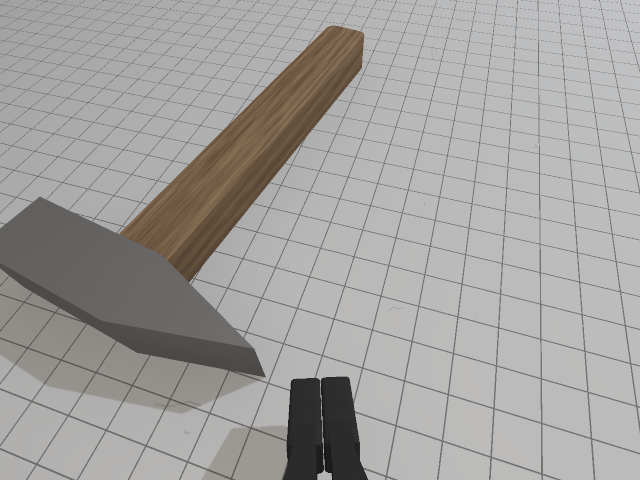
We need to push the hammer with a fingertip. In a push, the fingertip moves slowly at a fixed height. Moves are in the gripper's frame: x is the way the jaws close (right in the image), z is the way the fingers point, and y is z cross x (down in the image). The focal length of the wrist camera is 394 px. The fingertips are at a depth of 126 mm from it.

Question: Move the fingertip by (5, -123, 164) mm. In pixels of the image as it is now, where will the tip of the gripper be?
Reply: (313, 52)

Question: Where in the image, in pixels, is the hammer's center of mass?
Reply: (133, 264)

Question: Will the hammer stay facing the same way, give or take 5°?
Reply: No.
